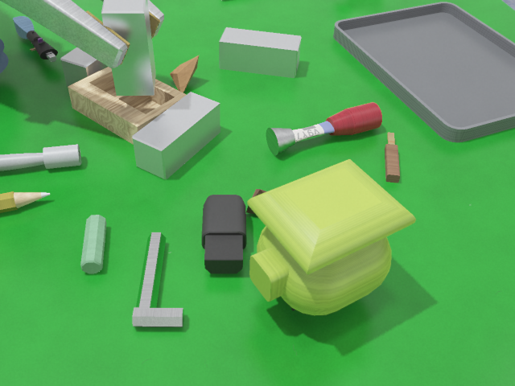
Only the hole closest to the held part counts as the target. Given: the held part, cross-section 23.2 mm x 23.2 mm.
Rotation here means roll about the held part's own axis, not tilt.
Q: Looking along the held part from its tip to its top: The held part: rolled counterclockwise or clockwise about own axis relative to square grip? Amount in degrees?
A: Clockwise, 28.8 deg

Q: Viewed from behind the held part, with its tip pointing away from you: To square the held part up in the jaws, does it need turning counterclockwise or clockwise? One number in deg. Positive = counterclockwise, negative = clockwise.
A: -28.8

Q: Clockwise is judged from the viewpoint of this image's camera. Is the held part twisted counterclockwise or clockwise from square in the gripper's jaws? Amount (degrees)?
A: Counterclockwise, 28.8 deg

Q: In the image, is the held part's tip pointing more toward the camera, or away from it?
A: Away
